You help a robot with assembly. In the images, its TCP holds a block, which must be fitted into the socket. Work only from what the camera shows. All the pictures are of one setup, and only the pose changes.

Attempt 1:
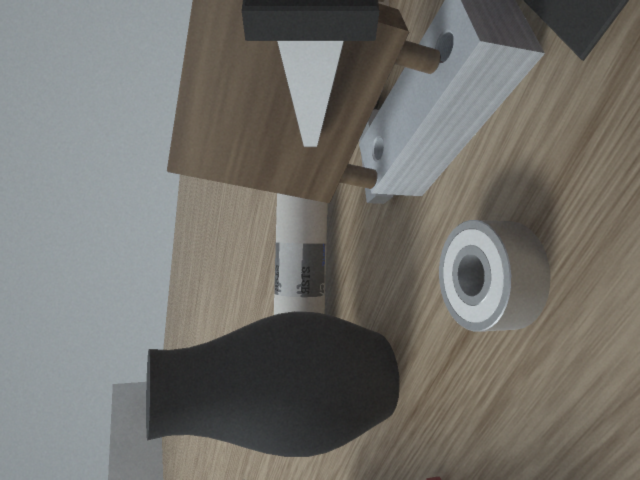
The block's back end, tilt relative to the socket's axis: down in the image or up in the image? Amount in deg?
7° up
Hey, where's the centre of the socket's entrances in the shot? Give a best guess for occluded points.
(407, 103)

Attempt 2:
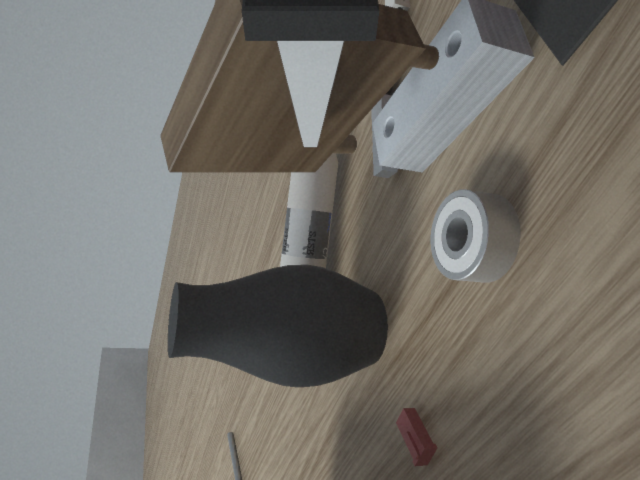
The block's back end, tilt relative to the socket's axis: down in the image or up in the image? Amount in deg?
4° down
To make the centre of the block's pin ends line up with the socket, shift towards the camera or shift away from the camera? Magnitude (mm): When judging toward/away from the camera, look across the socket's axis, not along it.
17.0 mm away
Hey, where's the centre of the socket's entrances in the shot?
(417, 89)

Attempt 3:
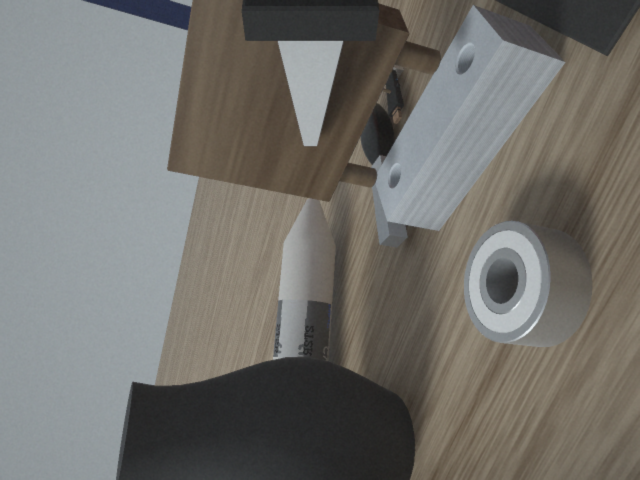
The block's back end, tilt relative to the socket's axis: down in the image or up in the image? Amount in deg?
1° down
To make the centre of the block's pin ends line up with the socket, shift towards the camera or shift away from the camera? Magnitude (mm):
1.4 mm towards
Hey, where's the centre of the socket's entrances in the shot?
(426, 122)

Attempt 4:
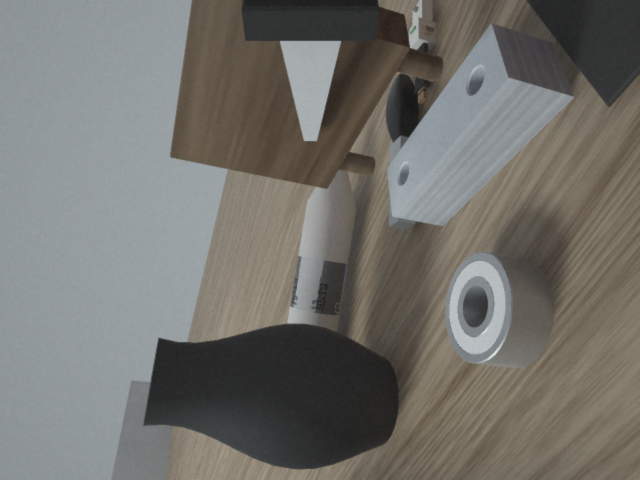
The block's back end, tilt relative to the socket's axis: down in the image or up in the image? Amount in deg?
0°
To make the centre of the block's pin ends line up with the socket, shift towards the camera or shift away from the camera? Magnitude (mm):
0.0 mm
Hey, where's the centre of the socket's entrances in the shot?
(435, 132)

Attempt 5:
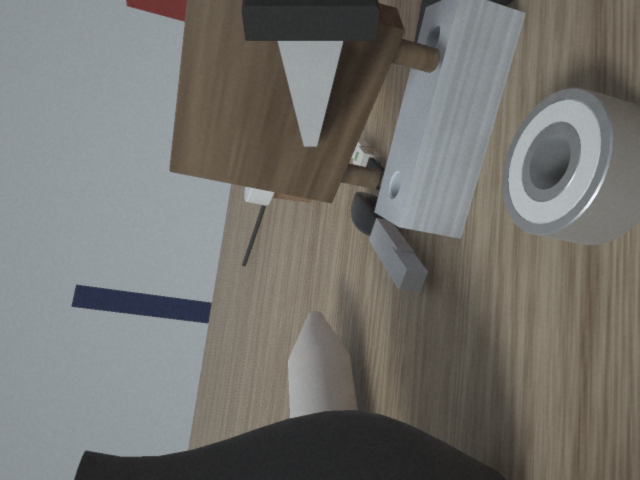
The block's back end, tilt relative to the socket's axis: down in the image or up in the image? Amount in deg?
0°
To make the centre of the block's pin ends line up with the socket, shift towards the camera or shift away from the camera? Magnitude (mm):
1.3 mm towards
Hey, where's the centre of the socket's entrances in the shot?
(413, 113)

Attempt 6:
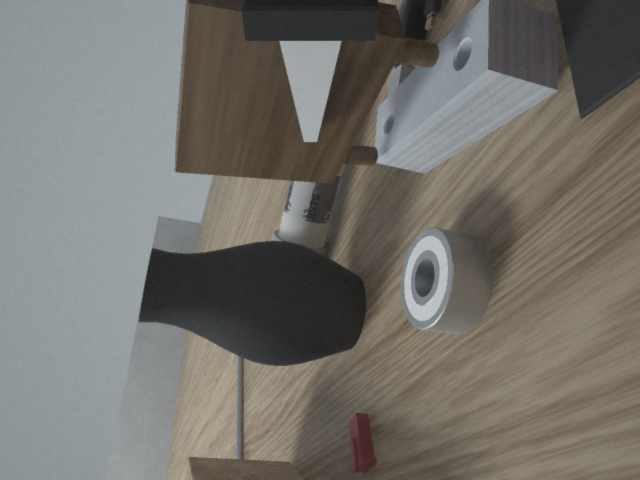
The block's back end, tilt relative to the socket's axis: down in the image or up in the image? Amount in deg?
6° down
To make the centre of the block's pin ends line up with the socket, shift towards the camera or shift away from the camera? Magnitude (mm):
2.0 mm towards
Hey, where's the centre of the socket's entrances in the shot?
(420, 92)

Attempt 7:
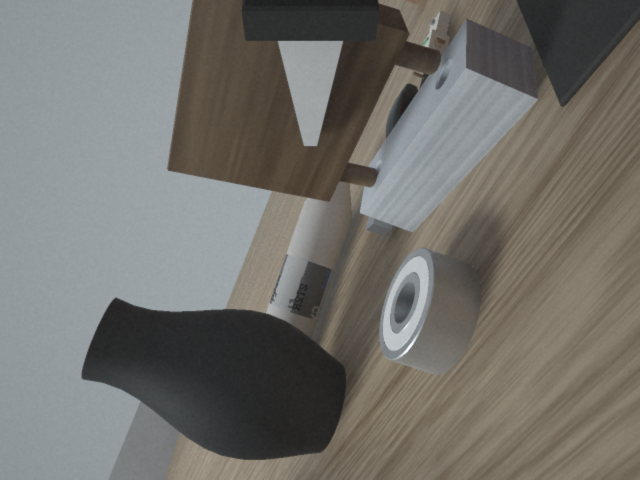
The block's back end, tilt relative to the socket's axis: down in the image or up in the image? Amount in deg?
7° down
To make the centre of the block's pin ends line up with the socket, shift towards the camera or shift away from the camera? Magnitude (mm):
0.0 mm
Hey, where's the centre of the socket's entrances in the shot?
(406, 128)

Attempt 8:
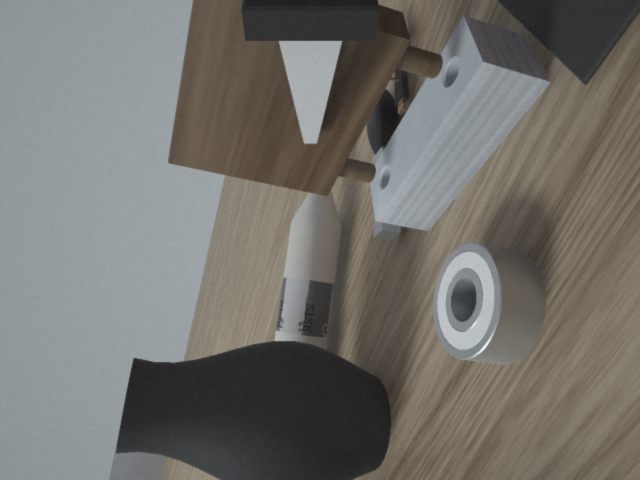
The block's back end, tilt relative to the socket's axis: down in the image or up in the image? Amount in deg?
1° up
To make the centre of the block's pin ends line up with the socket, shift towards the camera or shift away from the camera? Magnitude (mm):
0.1 mm away
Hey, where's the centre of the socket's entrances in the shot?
(414, 129)
